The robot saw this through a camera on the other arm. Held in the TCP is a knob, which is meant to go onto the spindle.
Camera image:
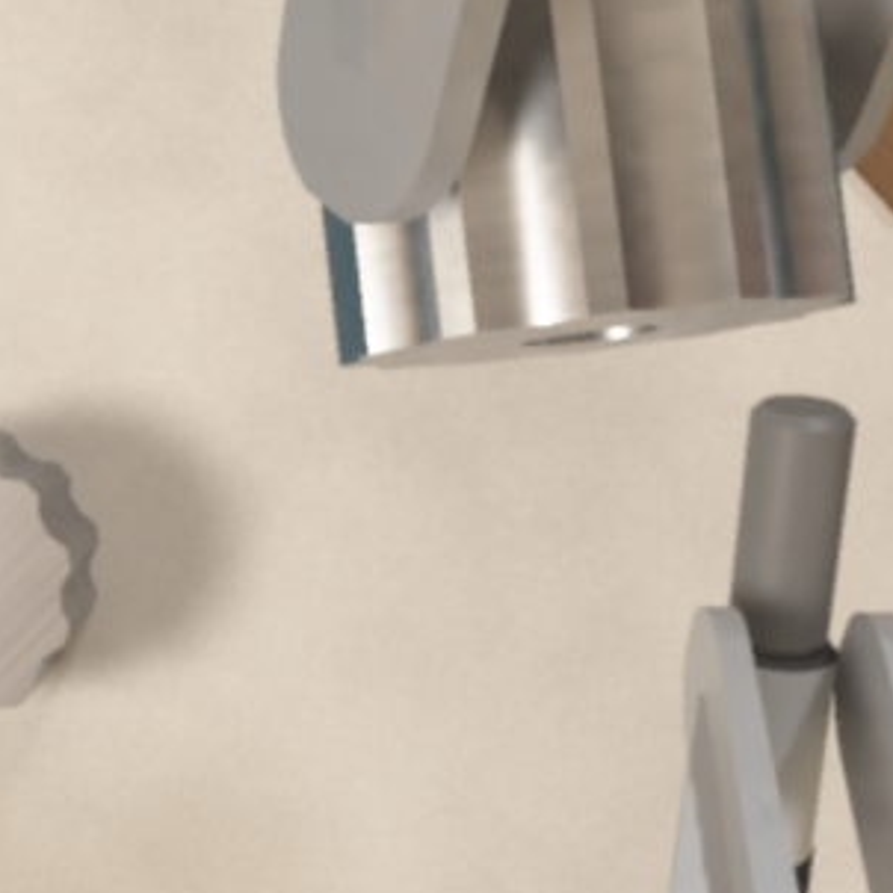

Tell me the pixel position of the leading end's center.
(593, 336)
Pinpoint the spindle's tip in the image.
(804, 405)
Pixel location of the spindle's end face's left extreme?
(762, 401)
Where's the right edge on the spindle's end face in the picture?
(847, 409)
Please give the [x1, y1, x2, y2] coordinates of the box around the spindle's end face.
[762, 394, 846, 417]
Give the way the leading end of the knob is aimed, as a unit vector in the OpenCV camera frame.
[0.12, 0.99, -0.02]
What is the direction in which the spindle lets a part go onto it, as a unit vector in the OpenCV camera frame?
[-0.04, 0.95, 0.30]
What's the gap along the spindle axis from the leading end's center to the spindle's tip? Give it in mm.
13.1 mm
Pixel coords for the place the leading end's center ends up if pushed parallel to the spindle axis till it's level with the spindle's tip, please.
(577, 540)
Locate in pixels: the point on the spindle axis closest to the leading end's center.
(823, 248)
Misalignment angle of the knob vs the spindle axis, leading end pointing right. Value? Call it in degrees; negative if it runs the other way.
+13
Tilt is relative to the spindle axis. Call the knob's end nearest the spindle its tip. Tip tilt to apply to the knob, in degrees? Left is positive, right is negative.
+13°
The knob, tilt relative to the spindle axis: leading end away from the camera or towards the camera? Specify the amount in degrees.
Towards, 16 degrees
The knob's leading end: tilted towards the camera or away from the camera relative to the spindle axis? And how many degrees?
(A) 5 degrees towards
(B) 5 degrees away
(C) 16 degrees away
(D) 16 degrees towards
D
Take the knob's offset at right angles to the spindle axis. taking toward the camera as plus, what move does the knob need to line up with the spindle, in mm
-36.9 mm
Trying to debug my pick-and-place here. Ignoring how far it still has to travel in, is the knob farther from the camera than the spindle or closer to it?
Closer
